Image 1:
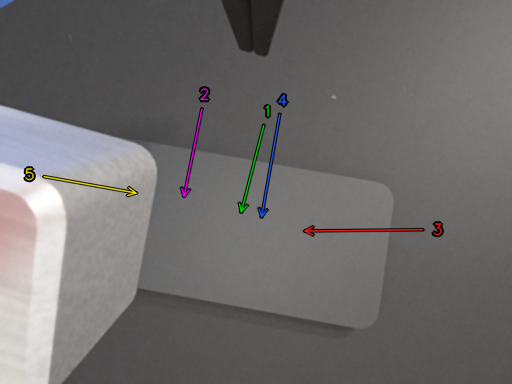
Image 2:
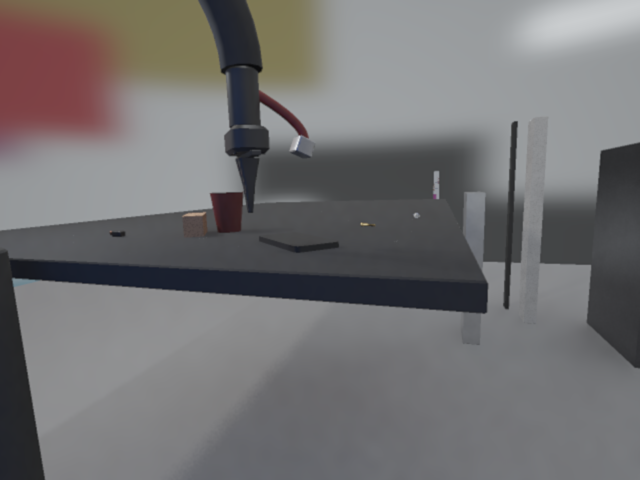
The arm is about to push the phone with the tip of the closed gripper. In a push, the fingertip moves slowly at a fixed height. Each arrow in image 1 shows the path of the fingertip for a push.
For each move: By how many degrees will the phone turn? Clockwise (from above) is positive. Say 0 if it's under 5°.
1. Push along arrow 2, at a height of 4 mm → -15
